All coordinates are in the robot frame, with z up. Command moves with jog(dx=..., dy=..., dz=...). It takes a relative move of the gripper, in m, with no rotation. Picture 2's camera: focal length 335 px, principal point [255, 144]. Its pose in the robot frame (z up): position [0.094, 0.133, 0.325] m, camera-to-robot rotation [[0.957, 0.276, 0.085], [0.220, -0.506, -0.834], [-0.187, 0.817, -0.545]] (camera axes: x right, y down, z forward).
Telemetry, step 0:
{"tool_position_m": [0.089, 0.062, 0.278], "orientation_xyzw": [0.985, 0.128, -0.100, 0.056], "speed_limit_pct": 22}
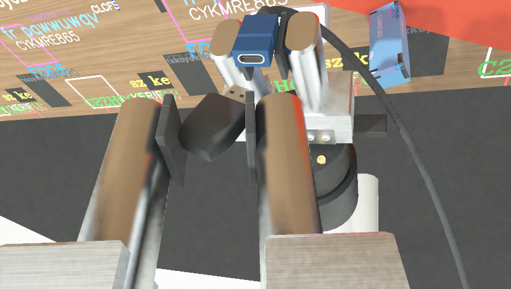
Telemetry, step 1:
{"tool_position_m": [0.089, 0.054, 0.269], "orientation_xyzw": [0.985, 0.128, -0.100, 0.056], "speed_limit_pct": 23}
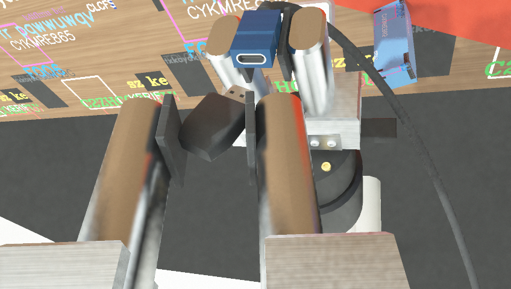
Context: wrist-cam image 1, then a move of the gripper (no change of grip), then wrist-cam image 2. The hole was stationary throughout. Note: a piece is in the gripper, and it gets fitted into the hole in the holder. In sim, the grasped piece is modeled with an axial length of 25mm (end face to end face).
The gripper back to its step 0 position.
jog(dx=0.000, dy=0.008, dz=0.009)
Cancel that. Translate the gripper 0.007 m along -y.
jog(dx=0.000, dy=-0.007, dz=0.000)
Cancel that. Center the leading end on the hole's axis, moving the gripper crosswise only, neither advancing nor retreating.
jog(dx=-0.001, dy=0.001, dz=0.000)
